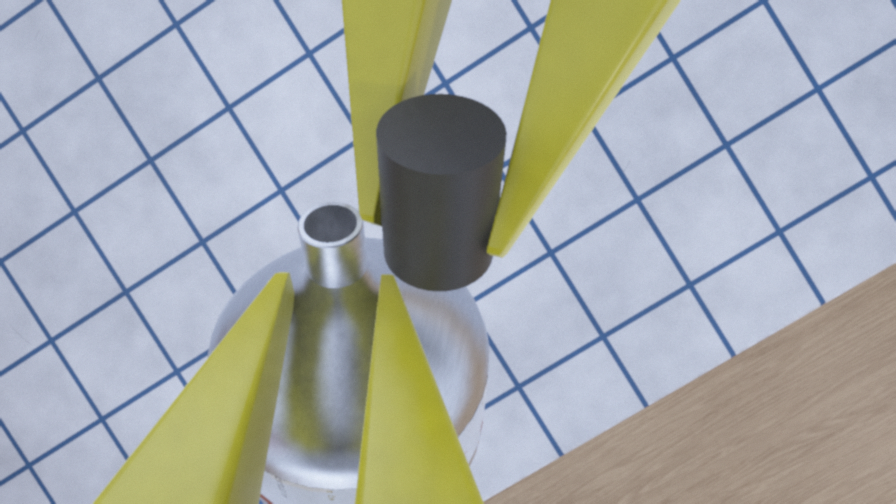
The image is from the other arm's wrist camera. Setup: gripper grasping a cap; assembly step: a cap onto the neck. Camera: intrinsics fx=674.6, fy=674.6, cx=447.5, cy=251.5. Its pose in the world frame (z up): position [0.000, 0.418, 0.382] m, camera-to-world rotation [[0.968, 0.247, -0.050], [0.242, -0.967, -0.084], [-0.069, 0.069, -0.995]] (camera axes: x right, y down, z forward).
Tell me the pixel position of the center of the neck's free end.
(330, 223)
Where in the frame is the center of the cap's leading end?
(438, 250)
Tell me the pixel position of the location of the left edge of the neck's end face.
(297, 225)
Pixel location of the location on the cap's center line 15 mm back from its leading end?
(440, 179)
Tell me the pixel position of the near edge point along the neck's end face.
(330, 247)
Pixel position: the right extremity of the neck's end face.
(363, 220)
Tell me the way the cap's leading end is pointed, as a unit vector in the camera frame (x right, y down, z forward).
[-0.03, 0.68, 0.74]
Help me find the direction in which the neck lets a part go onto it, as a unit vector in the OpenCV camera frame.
[-0.02, 0.67, 0.74]
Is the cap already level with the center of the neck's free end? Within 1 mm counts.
yes
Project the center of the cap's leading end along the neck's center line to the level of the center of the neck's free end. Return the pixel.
(438, 252)
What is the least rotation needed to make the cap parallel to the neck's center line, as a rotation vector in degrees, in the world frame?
[0, 0, 0]
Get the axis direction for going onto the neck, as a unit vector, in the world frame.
[0.11, -0.72, -0.69]
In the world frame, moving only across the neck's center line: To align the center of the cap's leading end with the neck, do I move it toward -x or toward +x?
-x
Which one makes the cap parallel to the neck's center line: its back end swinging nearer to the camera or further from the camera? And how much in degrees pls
0 degrees
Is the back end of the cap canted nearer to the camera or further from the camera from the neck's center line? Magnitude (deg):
0 degrees
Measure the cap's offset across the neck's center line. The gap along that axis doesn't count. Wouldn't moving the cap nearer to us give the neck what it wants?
No
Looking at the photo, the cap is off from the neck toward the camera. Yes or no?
Yes
